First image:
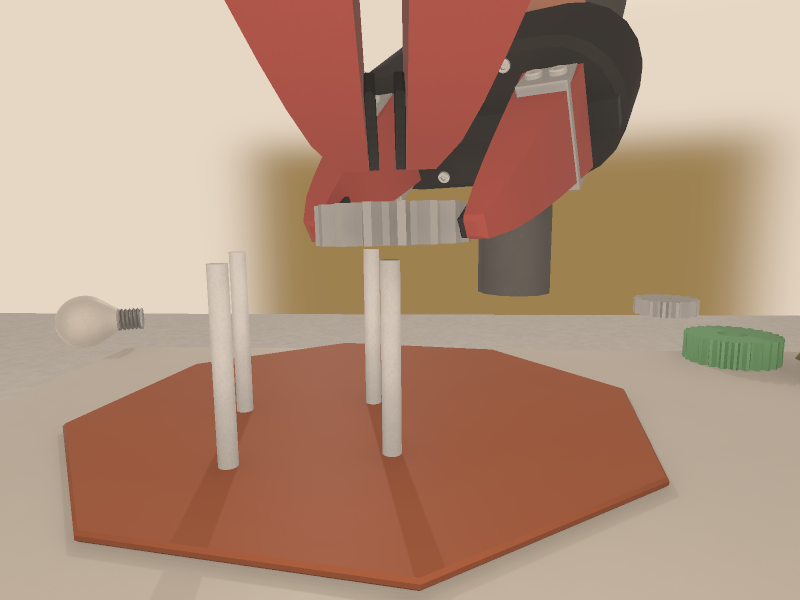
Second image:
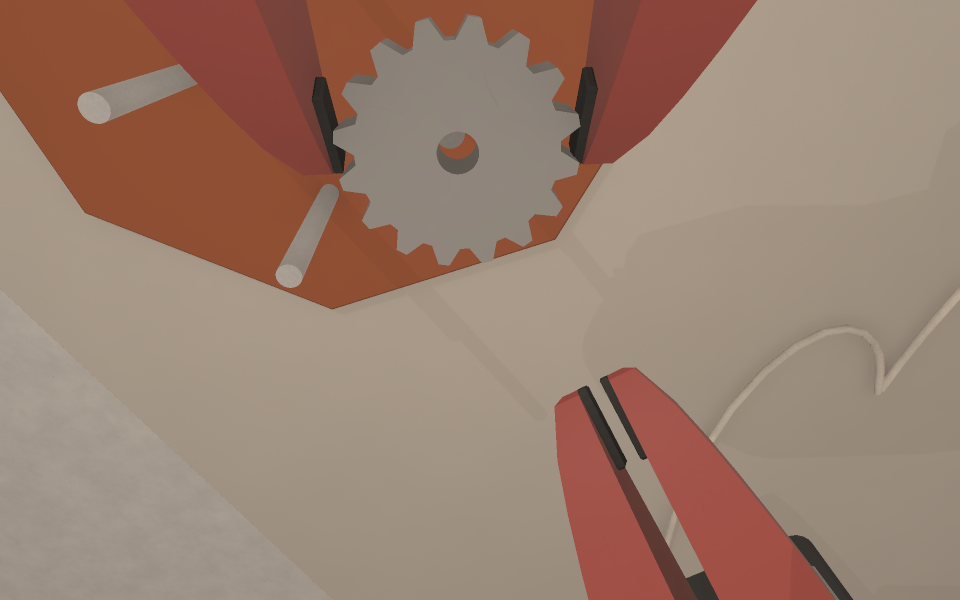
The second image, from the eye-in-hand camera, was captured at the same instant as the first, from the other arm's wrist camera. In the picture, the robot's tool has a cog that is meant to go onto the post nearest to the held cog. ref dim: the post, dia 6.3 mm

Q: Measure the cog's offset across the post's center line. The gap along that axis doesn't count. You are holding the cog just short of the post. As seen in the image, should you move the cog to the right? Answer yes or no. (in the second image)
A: No

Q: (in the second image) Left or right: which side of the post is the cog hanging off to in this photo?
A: right

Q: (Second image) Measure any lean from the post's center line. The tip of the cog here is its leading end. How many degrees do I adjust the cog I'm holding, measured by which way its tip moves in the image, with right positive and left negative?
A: -2°

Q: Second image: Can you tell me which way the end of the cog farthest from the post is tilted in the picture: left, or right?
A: Left

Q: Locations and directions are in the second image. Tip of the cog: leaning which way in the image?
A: Right
